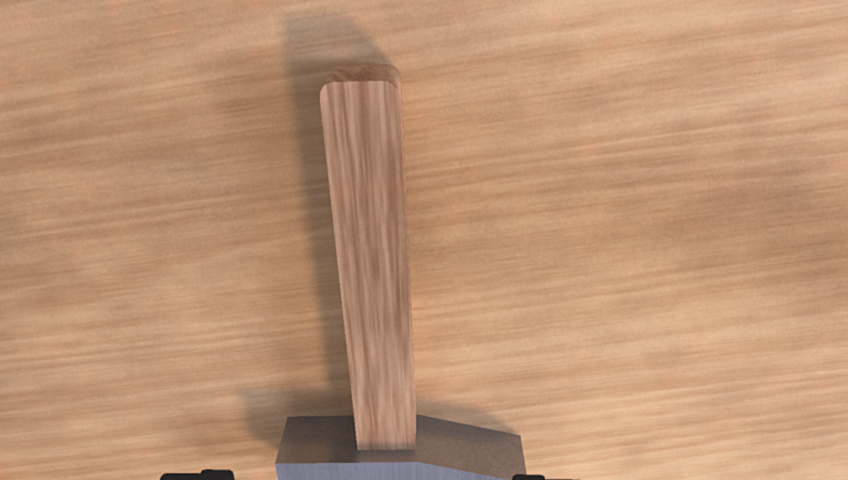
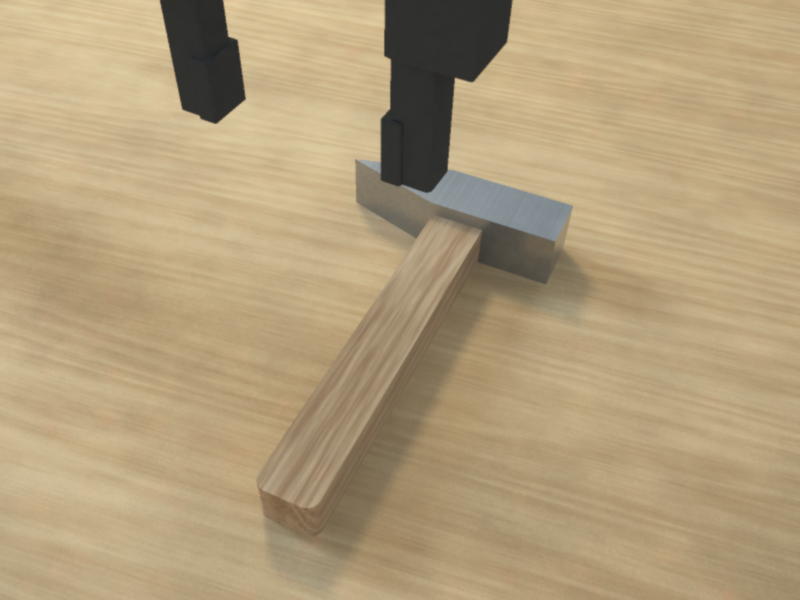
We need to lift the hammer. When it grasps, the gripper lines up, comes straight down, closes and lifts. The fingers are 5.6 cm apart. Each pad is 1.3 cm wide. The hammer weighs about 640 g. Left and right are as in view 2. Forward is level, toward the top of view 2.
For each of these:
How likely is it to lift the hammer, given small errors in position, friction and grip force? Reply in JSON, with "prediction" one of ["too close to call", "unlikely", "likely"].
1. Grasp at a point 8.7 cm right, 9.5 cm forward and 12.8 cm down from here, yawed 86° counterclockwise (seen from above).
{"prediction": "likely"}
